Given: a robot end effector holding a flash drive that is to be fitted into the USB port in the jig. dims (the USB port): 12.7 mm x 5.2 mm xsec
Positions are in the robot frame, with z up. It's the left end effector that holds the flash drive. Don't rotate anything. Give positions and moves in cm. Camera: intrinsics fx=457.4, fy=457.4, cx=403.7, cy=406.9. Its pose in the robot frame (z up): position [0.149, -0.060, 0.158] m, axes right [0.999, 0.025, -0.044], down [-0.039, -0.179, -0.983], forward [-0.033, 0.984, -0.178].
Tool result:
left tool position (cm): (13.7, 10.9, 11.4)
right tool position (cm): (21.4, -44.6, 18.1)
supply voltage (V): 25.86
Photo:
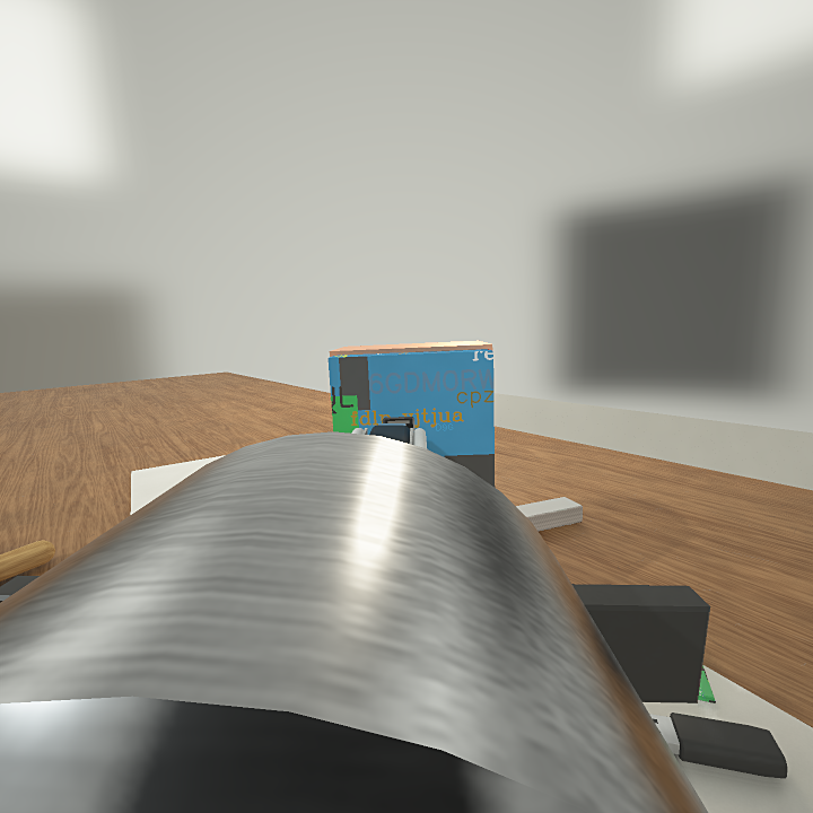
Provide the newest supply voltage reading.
25.86 V

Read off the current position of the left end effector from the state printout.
(13.7, 10.9, 11.4)

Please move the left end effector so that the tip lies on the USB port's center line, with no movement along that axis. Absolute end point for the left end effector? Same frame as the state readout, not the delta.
(14.0, 10.9, 11.4)
